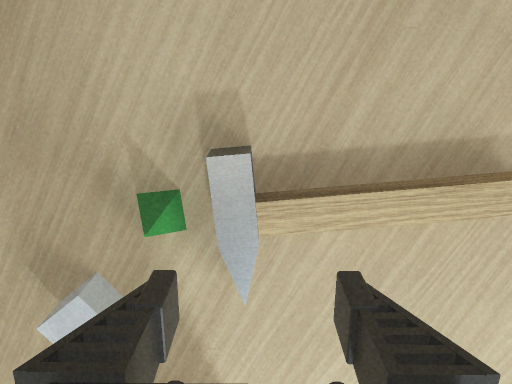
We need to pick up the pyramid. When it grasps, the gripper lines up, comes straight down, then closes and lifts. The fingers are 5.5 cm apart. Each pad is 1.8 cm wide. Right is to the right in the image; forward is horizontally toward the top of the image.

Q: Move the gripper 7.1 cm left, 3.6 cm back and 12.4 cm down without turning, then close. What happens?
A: It's held firmly, and lifts cleanly.

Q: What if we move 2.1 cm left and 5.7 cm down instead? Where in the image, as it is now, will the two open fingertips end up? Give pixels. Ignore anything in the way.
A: [158, 231] and [269, 232]

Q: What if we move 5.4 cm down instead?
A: [200, 234] and [313, 234]

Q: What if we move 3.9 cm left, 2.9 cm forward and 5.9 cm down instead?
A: [117, 173] and [232, 174]

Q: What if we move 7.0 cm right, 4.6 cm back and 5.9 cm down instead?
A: [336, 309] and [440, 309]
